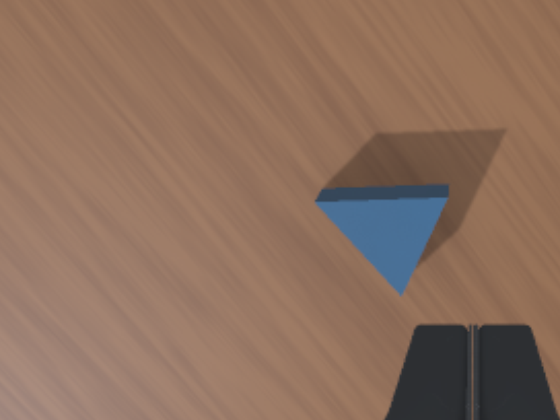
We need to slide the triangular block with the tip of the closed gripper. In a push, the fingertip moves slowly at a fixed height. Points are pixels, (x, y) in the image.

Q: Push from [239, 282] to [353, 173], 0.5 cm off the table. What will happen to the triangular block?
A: It slides, and turns clockwise by about 50° (seen from above).
